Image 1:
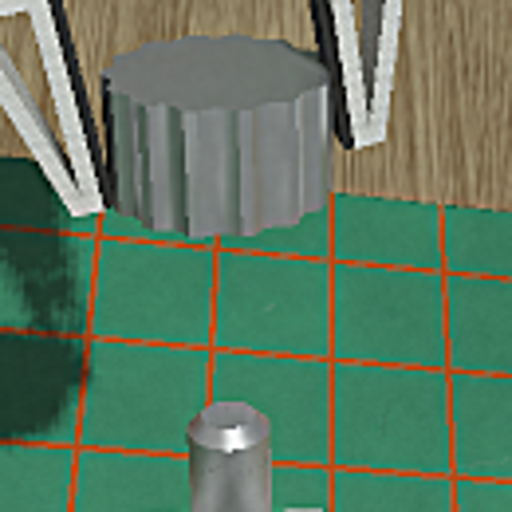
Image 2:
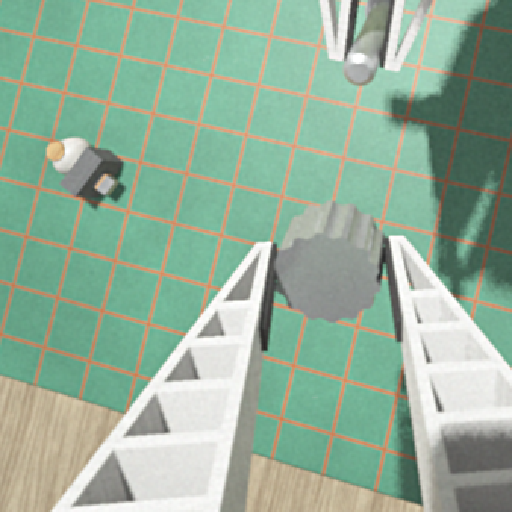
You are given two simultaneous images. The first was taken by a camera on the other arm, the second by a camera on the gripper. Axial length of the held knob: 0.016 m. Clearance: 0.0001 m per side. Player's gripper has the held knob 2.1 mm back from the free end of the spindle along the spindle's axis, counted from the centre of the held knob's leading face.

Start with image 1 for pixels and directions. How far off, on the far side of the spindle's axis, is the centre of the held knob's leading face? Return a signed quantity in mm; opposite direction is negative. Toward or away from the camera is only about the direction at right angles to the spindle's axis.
48.8

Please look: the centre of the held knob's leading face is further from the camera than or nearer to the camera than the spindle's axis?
further
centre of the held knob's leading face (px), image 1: [220, 190]
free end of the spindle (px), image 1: [228, 414]
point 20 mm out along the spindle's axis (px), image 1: [222, 227]
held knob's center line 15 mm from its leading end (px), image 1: [216, 74]
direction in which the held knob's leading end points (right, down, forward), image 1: [-0.02, 0.89, 0.46]
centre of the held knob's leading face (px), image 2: [336, 244]
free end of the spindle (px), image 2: [358, 72]
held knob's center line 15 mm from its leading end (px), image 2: [326, 278]
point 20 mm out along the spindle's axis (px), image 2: [346, 102]
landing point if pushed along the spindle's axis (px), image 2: [337, 239]
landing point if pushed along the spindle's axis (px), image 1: [221, 205]
